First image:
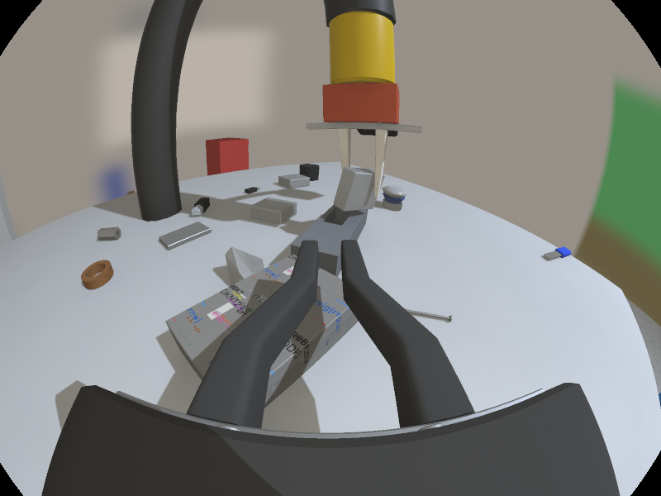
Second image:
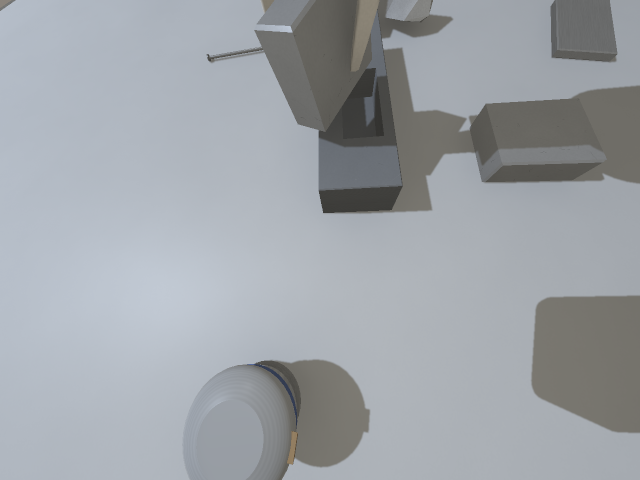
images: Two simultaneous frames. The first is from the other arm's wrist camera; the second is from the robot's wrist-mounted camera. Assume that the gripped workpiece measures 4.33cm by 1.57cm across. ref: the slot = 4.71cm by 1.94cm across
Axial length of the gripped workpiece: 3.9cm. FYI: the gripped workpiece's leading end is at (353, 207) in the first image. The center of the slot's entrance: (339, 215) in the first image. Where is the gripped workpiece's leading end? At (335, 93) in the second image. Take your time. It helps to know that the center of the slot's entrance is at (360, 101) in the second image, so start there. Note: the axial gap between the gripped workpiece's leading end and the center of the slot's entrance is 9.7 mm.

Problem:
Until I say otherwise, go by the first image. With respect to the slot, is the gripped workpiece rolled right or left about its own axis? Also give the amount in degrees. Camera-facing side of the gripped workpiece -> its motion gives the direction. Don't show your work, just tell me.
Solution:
32 deg left
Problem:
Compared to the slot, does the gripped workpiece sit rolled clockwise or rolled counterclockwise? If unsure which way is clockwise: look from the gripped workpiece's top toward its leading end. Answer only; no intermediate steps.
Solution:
Clockwise
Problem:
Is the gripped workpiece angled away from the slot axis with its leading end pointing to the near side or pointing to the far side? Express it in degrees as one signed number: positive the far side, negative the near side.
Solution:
2
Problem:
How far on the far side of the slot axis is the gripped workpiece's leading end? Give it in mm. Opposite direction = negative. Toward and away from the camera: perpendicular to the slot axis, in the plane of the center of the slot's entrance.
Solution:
2.8
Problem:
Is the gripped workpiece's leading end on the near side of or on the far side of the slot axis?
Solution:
Far side
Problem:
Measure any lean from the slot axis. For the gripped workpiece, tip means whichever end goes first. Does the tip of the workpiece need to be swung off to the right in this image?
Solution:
Yes.
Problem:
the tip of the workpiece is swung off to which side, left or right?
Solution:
left
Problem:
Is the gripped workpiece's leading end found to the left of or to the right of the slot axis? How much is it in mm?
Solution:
13.7 mm right
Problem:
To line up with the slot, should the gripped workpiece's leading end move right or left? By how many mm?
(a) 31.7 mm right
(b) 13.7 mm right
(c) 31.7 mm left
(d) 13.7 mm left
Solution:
d
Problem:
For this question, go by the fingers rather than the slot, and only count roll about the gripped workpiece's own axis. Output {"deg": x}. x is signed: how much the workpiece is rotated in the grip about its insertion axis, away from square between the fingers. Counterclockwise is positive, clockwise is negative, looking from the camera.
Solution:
{"deg": -32}
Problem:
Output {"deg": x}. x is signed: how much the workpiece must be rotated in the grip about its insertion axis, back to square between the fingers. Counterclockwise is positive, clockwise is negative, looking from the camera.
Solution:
{"deg": 32}
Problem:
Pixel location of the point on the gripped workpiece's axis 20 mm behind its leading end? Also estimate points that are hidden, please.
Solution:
(359, 188)
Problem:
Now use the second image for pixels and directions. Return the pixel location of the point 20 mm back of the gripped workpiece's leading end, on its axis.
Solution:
(324, 46)
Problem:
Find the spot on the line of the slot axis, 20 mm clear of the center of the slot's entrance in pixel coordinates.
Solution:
(364, 58)
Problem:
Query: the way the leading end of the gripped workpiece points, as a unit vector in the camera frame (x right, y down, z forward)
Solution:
[0.27, 0.31, 0.91]
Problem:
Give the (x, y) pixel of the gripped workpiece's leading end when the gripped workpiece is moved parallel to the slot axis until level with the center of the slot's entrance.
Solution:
(335, 111)
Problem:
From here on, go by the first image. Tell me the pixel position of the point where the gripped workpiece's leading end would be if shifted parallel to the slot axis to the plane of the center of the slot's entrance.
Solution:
(352, 215)
